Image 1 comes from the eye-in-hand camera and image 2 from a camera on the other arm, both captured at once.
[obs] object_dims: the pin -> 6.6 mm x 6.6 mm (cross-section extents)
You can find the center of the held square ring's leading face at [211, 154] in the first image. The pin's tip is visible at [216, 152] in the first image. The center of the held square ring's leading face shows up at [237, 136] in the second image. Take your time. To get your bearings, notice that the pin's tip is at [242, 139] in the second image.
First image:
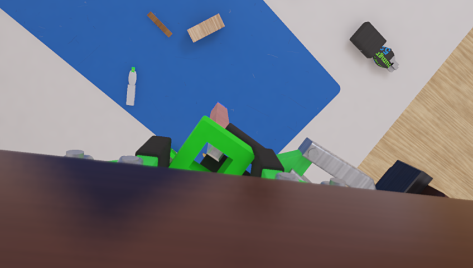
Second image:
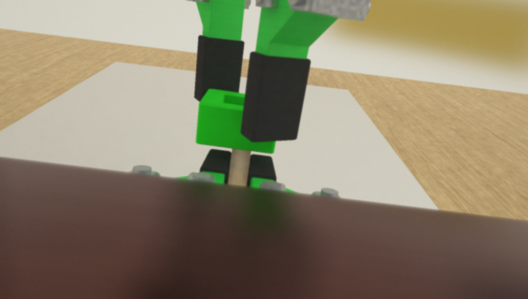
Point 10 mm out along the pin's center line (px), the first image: [216, 158]
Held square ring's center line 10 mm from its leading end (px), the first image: [211, 161]
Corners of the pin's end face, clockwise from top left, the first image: [215, 145], [224, 150], [218, 159], [209, 153]
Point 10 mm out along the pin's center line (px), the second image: [246, 112]
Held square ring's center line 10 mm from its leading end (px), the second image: [240, 109]
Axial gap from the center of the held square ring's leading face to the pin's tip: 0 mm
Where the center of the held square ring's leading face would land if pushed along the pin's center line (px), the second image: [236, 137]
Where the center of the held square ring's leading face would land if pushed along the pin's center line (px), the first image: [211, 154]
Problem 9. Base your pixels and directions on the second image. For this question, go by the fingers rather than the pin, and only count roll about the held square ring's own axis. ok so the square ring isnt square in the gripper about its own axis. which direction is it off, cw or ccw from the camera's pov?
cw
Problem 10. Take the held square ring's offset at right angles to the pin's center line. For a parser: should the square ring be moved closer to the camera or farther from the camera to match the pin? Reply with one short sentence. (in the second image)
It should be moved closer to the camera.
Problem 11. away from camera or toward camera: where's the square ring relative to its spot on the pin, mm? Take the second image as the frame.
away from camera, 1 mm
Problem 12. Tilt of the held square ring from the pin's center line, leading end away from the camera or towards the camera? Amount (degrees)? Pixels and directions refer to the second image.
0°
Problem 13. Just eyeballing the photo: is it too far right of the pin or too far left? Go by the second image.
It's too far left.
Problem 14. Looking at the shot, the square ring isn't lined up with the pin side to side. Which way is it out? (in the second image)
Left
